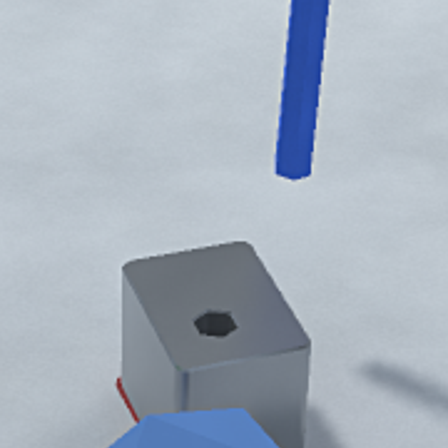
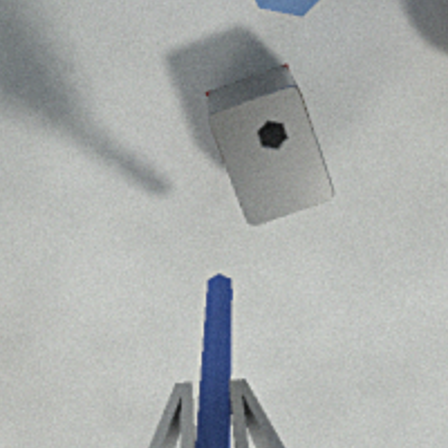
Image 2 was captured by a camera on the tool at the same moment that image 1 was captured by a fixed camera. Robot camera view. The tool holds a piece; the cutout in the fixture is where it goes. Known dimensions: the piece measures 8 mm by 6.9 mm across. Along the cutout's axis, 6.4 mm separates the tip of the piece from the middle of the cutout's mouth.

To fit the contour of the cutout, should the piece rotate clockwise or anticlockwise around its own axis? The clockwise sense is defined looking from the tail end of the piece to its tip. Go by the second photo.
anticlockwise
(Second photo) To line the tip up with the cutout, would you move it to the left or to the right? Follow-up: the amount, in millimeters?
right, 20.2 mm
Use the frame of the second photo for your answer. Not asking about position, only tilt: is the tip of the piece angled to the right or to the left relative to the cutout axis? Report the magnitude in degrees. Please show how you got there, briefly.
Tip at (220, 285)
50 mm back along its center line: (215, 385)
If it were straight, that would be at (224, 382)
The difference has a component of 9.2 px to the left
At about 4.36 px/mm, that's 9.2 / 4.36 = 2.1 mm
Its tail end leans asin(2.1 / 50) = 2° that way, so its tip points to the right
So: right, 2°
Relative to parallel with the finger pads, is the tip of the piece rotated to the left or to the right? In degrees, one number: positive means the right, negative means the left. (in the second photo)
4
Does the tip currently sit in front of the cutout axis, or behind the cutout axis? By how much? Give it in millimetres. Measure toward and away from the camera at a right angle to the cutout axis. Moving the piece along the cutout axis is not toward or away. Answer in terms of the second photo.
behind, 40.0 mm
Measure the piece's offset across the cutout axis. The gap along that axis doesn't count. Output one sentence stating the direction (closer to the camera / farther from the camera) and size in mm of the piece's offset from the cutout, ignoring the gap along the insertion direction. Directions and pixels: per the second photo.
The piece is 40.0 mm farther from the camera.
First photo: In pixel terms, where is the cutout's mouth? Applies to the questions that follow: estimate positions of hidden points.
(215, 323)
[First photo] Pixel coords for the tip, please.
(292, 169)
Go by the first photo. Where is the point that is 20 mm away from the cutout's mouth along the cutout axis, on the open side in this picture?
(218, 234)
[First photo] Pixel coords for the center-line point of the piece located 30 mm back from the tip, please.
(306, 38)
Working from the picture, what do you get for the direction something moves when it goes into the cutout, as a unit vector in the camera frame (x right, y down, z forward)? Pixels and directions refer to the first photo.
[-0.04, 0.84, 0.54]
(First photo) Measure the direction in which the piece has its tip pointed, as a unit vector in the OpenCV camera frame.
[-0.08, 0.85, 0.53]
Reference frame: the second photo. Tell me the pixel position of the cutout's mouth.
(272, 135)
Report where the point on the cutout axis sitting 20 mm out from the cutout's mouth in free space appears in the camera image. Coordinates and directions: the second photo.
(279, 156)
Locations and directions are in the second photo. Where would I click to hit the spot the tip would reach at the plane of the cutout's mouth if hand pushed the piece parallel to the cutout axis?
(219, 275)
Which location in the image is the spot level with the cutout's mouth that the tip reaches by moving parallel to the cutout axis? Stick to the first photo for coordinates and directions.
(290, 196)
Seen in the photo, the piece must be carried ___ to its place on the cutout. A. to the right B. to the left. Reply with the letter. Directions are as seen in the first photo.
B
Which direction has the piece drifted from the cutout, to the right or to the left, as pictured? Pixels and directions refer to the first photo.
It has drifted to the right.
